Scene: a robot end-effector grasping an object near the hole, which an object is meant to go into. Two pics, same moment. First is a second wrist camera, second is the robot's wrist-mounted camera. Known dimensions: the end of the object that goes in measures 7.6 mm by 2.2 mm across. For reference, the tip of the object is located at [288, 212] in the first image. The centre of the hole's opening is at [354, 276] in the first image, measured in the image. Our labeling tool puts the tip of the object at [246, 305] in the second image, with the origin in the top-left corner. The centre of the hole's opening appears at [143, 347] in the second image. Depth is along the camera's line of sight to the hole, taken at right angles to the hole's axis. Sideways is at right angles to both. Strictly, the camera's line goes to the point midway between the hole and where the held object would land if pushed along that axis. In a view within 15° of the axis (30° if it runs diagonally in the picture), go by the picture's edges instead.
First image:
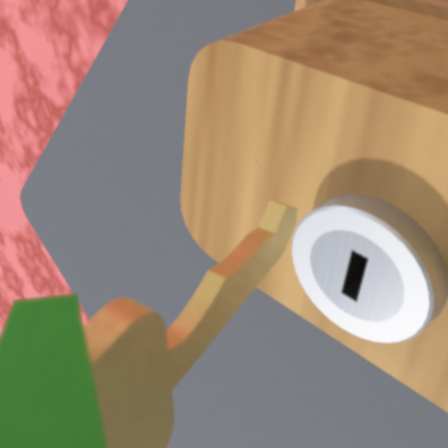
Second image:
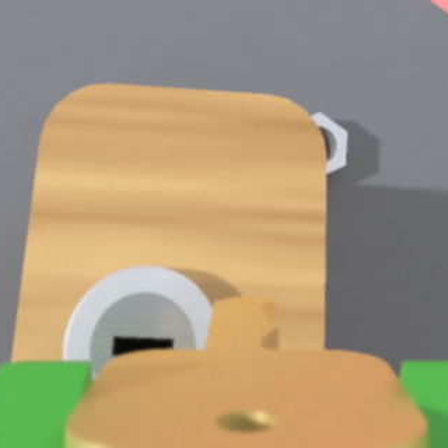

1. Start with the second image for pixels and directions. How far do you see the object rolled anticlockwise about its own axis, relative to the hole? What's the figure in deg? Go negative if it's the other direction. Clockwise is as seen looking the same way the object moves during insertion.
3
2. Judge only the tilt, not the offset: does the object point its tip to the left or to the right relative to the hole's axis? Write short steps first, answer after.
Tip at [246, 305]
30 mm back along its center line: [246, 375]
If it were straight, that would be at [284, 314]
The difference has a component of 37.8 px to the left
At about 11.68 px/mm, that's 37.8 / 11.68 = 3.2 mm
Its tail end leans asin(3.2 / 30) = 6° that way, so its tip points to the right
So: Right
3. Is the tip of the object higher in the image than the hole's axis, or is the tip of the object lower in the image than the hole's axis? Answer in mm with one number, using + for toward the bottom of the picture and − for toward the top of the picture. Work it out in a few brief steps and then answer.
Tip at [246, 305], hole at [143, 347]
Gap along the axis ≈ 9.6 mm
Pushed straight in, it lands at [238, 304]
Its miss has a component of 42.7 px toward the top of the picture
Scale that way ≈ 8.1 px/mm
Offset = 42.7 / 8.1 = 5.3 mm
So: -5.3
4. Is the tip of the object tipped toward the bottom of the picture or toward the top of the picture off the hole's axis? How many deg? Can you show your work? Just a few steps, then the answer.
Tip at [246, 305]
30 mm back along its center line: [246, 375]
If it were straight, that would be at [284, 314]
The difference has a component of 60.5 px toward the bottom of the picture
At about 12.67 px/mm, that's 60.5 / 12.67 = 4.8 mm
Its tail end leans asin(4.8 / 30) = 9° that way, so its tip points toward the top of the picture
So: Up, 9 deg
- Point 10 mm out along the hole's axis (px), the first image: [311, 311]
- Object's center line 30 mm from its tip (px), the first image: [145, 379]
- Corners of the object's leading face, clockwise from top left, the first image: [280, 202], [297, 208], [296, 222], [280, 216]
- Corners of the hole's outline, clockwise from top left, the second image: [113, 336], [174, 338], [172, 358], [111, 356]
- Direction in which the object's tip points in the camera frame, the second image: [0.00, 0.15, 0.99]
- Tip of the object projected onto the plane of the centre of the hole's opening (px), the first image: [332, 183]
